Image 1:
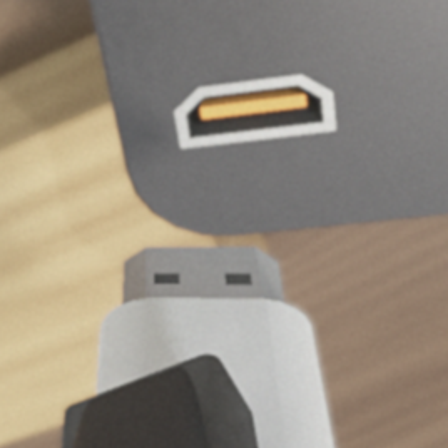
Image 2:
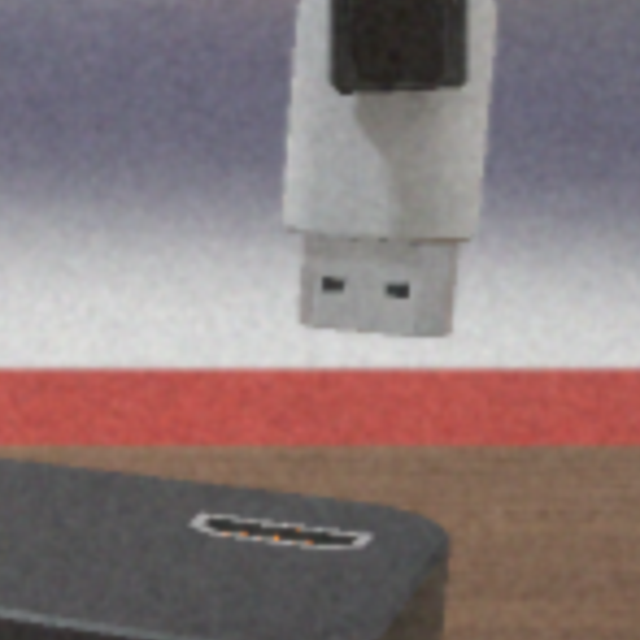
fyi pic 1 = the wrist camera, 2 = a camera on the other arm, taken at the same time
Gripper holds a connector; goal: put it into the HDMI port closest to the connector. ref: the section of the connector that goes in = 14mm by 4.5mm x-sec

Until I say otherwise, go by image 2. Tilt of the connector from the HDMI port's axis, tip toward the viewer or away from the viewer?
toward
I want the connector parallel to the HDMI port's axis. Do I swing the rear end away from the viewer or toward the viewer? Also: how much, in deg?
4° toward
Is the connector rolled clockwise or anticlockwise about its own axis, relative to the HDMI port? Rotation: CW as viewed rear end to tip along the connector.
clockwise
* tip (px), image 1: [200, 263]
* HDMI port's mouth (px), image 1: [253, 110]
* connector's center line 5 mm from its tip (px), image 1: [202, 303]
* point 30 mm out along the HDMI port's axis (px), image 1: [282, 305]
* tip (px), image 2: [369, 330]
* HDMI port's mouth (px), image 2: [277, 533]
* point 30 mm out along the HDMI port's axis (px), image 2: [297, 228]
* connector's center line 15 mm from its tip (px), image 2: [382, 173]
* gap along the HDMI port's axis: 20.3 mm
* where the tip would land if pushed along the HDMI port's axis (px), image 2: [354, 534]
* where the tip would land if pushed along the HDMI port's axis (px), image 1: [195, 141]
